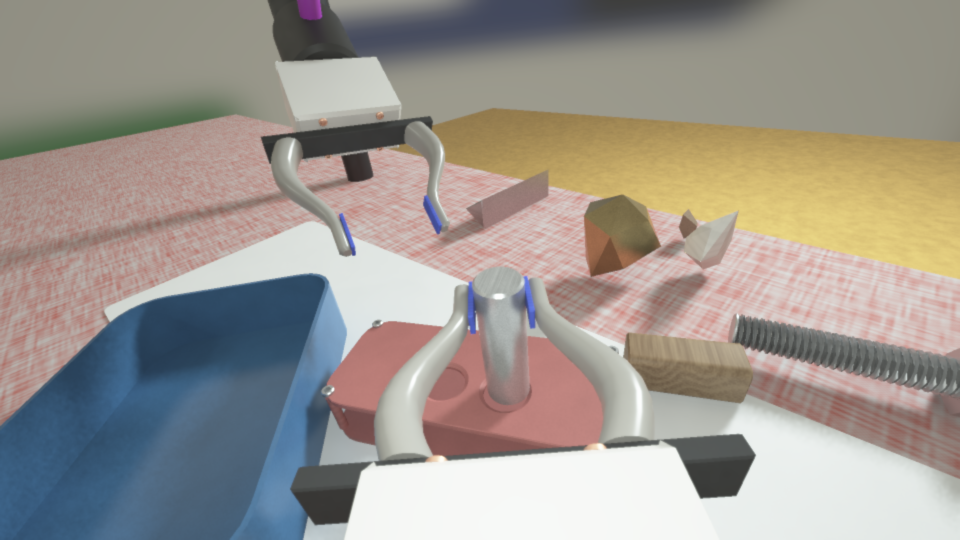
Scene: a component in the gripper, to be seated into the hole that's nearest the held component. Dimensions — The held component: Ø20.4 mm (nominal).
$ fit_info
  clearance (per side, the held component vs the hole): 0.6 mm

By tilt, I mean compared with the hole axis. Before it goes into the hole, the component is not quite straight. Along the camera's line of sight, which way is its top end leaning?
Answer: Toward the camera
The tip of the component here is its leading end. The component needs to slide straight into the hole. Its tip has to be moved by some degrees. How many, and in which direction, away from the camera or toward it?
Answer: 2 degrees, toward the camera.
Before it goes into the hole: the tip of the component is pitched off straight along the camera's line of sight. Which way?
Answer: Away from the lens
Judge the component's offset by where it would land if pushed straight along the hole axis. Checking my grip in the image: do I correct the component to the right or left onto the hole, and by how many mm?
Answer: Left, 2 mm
